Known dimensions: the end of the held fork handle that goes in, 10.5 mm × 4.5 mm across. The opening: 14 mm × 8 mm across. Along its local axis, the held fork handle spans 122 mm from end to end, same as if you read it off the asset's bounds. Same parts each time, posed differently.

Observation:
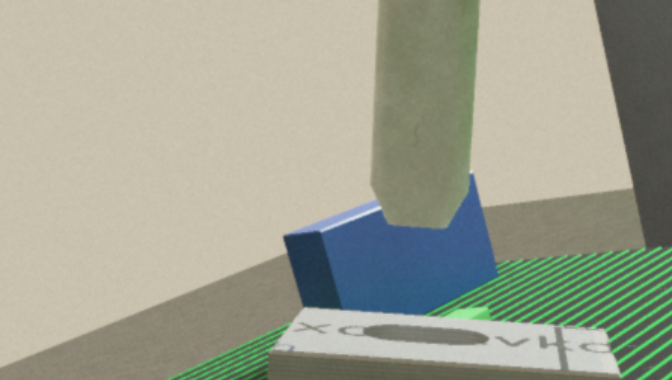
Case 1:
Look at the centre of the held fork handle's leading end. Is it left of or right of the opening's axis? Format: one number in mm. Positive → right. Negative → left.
-1.6
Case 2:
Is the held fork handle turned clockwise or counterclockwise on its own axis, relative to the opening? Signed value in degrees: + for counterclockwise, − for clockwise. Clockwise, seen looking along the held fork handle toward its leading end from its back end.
0
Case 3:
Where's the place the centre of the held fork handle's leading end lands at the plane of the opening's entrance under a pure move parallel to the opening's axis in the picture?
[411, 333]
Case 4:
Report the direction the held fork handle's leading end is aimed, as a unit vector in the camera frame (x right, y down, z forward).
[-0.07, 0.97, 0.24]
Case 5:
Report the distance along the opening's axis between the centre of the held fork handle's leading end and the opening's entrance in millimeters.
11.9 mm

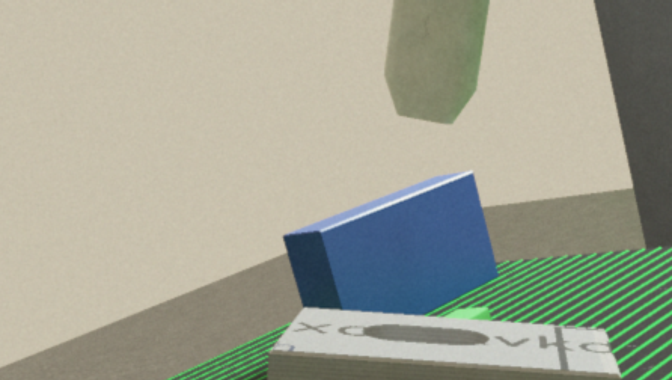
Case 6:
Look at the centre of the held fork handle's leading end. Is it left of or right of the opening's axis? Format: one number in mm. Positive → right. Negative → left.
-1.4
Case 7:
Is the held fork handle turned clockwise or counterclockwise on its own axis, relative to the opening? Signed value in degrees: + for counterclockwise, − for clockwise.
-17
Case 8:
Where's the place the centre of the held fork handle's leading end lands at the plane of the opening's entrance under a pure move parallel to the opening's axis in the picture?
[413, 323]
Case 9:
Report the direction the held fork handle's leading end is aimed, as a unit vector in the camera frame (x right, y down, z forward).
[-0.16, 0.96, 0.25]
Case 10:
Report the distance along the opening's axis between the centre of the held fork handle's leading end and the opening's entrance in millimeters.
22.7 mm

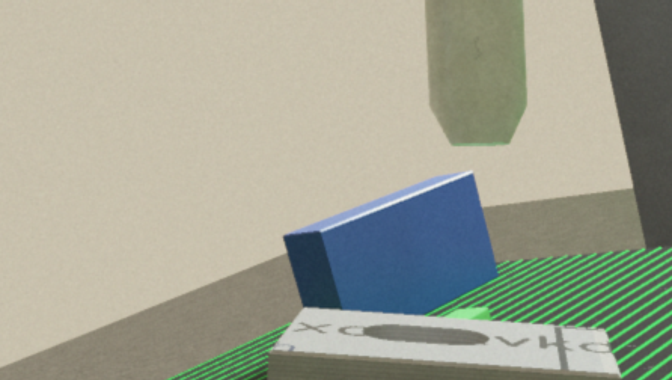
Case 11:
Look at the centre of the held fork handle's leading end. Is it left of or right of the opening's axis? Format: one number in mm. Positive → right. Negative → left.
4.5
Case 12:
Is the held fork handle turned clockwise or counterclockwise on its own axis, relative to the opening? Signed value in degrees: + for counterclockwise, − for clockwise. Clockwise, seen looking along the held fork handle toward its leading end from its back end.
14
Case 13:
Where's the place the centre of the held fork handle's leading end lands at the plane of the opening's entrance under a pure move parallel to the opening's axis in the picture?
[467, 338]
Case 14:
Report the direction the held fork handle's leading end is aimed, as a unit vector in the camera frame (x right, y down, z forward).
[0.04, 1.00, 0.06]
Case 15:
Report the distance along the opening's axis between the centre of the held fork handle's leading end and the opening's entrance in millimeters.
20.9 mm

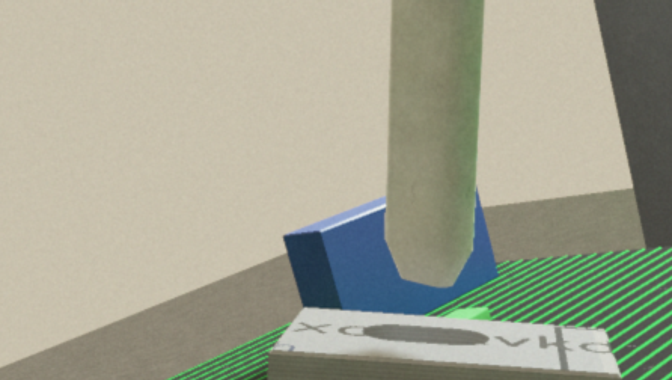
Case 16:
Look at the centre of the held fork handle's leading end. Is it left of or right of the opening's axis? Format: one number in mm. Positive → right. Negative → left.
-0.2
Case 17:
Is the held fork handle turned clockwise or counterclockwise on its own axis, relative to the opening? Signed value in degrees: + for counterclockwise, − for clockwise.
-35
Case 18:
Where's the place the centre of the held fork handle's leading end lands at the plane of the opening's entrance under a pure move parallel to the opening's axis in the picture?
[423, 340]
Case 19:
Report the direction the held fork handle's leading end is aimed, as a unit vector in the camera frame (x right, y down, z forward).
[-0.06, 0.95, 0.31]
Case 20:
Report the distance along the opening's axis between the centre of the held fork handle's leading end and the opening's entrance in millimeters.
6.5 mm

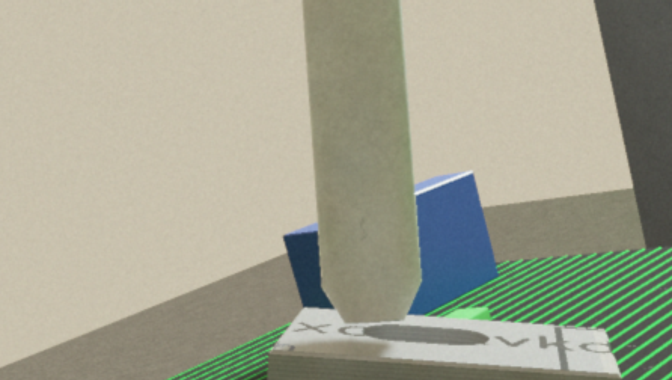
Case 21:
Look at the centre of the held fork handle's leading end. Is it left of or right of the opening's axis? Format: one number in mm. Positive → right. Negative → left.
-5.5
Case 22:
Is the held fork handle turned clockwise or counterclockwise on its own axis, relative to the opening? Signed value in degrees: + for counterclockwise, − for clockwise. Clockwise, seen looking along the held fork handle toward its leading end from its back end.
3
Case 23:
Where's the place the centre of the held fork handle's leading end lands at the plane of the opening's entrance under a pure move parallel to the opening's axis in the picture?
[373, 339]
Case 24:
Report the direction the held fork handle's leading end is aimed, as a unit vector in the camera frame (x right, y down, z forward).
[0.07, 1.00, -0.01]
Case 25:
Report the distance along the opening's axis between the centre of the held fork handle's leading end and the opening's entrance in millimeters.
1.9 mm

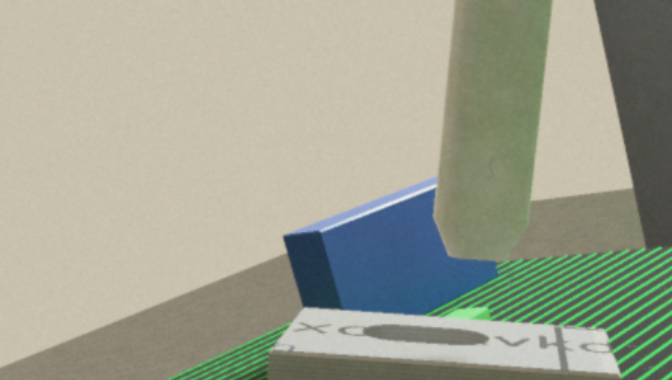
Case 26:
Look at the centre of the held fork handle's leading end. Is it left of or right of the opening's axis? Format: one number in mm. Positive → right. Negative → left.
5.0
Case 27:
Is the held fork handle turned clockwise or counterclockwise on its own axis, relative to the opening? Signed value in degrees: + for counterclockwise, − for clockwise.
23
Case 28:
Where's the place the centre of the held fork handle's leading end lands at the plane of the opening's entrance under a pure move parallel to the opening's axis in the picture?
[471, 341]
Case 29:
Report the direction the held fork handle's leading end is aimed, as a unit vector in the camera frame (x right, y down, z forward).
[-0.11, 0.98, 0.19]
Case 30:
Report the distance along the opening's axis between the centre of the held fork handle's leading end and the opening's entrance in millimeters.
9.1 mm

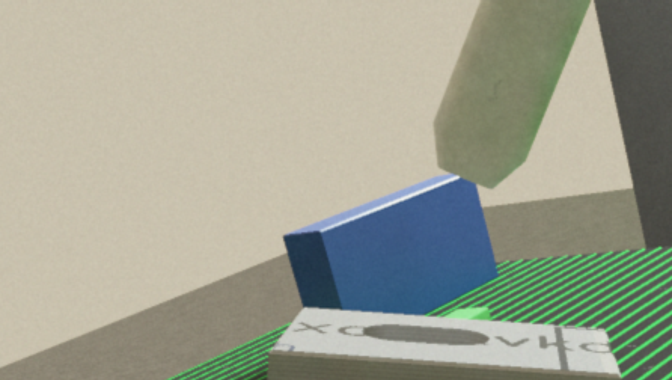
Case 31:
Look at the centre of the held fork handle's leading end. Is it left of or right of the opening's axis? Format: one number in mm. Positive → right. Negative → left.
3.2
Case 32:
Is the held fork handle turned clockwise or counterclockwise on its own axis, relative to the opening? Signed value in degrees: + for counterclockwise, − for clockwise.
0
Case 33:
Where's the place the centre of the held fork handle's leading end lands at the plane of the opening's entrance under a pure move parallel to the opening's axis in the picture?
[455, 338]
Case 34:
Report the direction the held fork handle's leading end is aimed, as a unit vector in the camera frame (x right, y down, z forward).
[-0.38, 0.90, 0.22]
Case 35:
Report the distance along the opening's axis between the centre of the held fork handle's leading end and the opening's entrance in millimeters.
17.4 mm

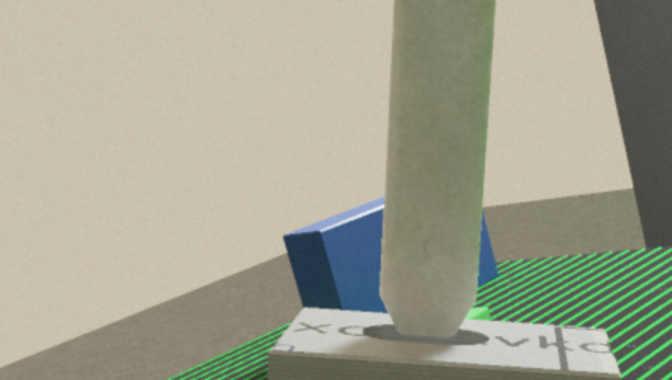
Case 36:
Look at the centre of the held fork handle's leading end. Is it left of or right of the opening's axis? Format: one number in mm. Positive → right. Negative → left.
0.0
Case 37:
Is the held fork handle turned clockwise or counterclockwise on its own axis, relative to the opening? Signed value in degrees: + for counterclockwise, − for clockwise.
0
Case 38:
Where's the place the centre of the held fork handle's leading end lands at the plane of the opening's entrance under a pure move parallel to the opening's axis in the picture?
[425, 334]
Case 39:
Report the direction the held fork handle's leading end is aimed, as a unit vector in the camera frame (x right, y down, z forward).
[-0.08, 0.97, 0.25]
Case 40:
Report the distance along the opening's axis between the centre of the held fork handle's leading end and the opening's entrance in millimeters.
0.1 mm
